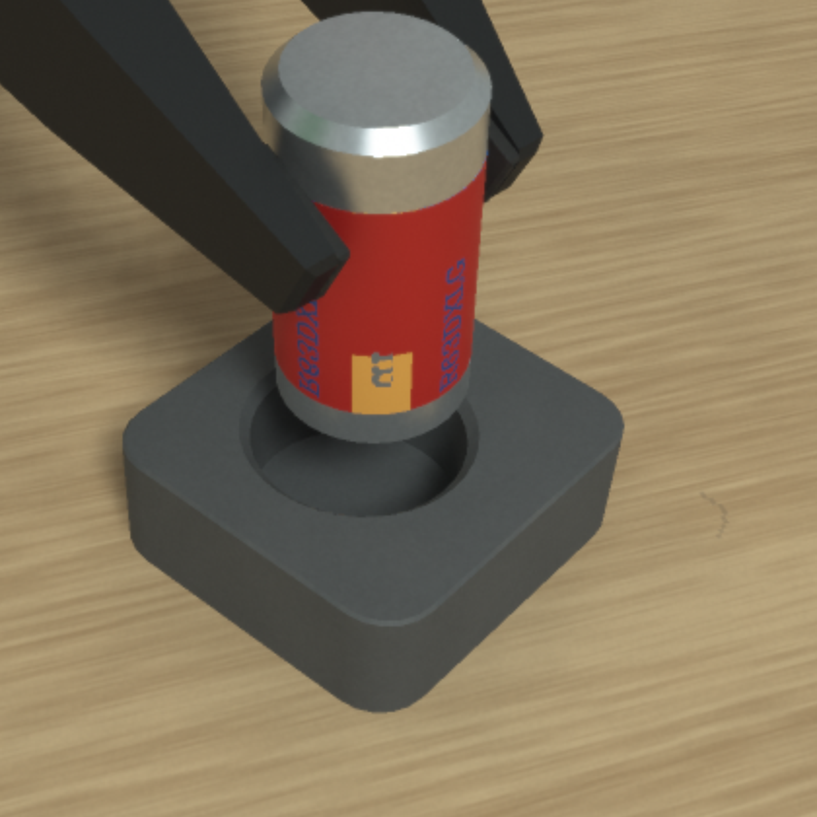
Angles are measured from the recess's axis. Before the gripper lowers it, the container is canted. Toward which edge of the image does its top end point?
Left

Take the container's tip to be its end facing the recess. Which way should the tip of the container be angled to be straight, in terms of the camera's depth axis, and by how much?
Toward the camera, 3°

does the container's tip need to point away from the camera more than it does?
no

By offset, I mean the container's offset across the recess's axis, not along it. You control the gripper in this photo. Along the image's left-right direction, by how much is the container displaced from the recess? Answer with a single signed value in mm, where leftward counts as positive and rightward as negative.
-1.3 mm

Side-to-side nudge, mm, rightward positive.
-1.3 mm

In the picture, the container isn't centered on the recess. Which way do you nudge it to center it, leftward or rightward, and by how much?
Leftward, 1.3 mm

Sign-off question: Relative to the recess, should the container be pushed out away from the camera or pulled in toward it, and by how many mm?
In toward the camera, 1.3 mm
